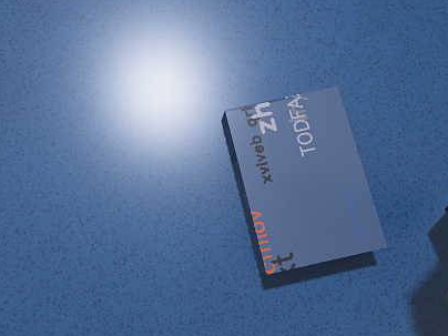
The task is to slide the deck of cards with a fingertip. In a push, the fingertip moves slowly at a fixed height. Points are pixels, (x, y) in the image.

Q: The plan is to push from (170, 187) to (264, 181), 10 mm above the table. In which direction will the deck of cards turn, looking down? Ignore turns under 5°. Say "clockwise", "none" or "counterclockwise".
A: none

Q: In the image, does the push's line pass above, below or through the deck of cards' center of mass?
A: Through it

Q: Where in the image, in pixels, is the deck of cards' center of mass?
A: (298, 179)

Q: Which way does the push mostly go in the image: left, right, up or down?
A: right
